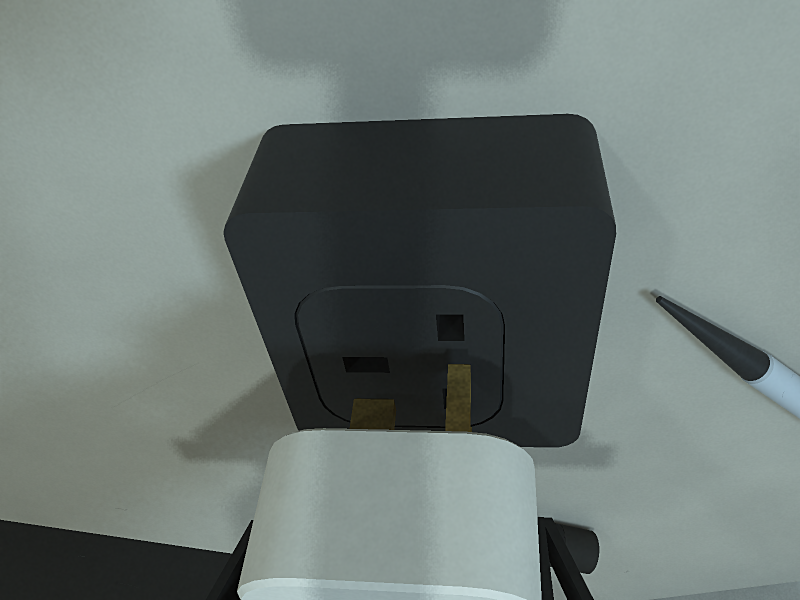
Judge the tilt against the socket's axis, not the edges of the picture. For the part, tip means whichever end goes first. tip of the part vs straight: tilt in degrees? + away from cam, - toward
-3°

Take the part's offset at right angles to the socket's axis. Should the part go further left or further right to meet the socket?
left

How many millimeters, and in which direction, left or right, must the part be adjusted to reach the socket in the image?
2.5 mm, left

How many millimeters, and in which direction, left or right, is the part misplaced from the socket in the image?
2.5 mm, right

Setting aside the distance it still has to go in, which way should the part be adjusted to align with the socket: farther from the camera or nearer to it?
Nearer

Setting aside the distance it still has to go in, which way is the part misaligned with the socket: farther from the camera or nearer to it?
Farther

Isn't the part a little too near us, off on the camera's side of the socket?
No
